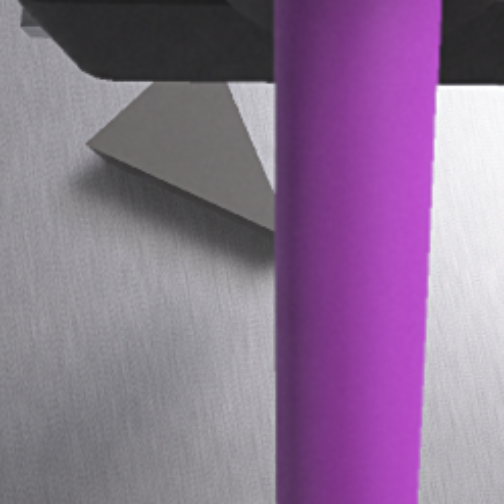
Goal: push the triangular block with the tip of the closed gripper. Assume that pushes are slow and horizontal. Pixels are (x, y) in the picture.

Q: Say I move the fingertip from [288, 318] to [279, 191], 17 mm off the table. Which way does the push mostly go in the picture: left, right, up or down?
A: up

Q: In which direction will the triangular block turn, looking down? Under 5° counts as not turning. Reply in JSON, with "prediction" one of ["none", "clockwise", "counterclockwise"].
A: {"prediction": "counterclockwise"}
